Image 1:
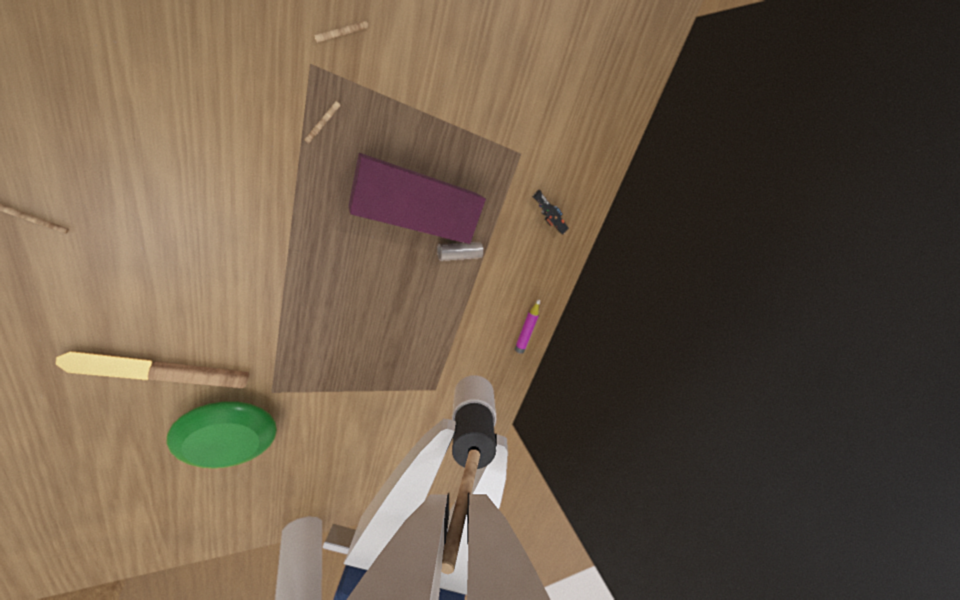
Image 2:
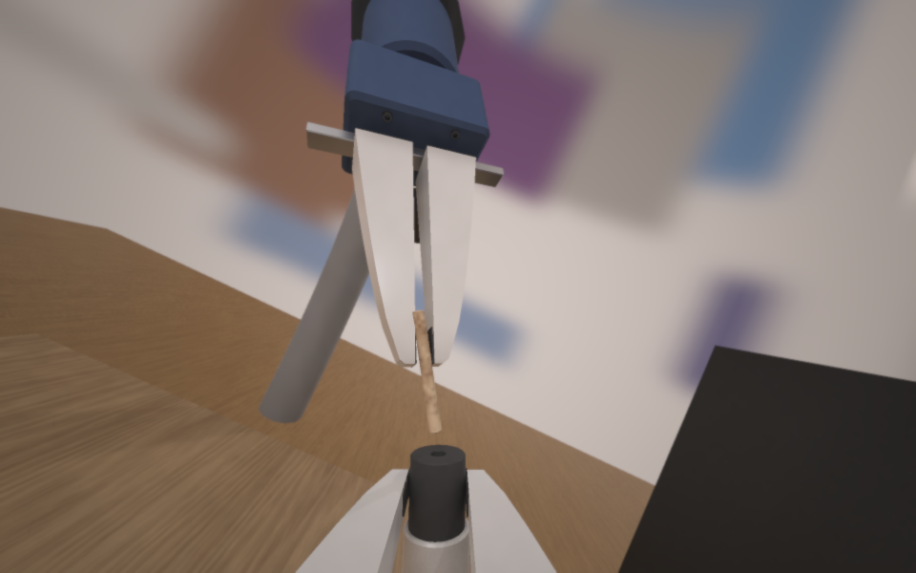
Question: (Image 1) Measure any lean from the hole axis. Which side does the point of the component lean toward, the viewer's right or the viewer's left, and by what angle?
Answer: The viewer's right, 10.2°
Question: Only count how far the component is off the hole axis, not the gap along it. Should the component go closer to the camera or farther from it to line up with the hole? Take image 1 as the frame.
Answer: Farther
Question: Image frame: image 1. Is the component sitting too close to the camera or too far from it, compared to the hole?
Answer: Too close
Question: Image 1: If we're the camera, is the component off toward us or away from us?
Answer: toward us
